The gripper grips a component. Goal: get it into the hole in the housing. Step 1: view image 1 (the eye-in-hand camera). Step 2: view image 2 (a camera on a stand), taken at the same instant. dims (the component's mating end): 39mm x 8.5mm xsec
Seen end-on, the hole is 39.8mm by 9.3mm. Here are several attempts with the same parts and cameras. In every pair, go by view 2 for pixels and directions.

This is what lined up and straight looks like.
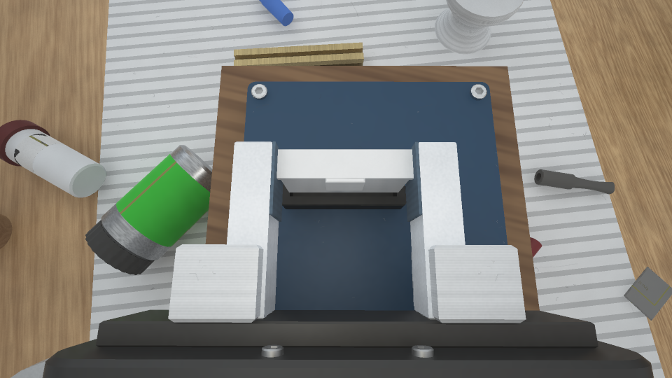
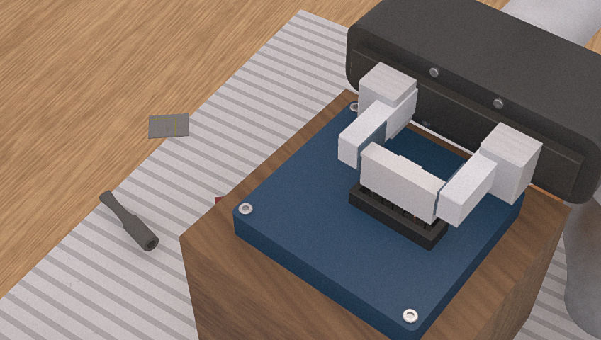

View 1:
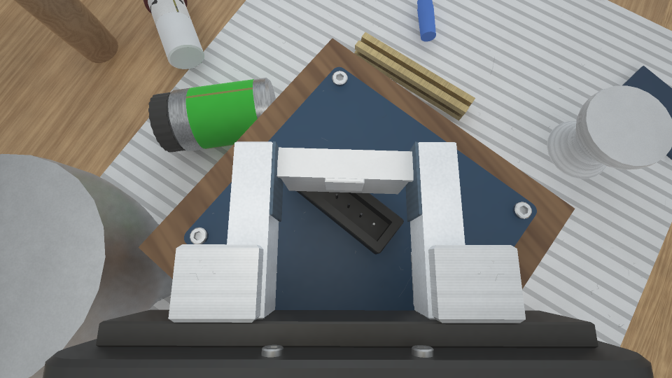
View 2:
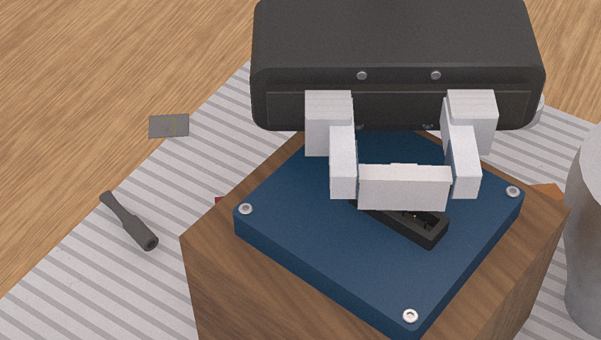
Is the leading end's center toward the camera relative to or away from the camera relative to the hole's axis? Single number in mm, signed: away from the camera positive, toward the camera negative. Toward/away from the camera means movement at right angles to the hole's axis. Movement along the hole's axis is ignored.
-5
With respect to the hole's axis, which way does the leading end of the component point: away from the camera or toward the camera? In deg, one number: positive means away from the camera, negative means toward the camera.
0
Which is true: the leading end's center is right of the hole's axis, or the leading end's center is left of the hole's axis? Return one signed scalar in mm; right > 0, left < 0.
1
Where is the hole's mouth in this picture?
[398, 204]
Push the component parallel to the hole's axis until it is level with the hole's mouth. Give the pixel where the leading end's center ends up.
[399, 213]
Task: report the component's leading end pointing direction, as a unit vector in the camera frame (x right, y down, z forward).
[0.01, 0.66, 0.75]
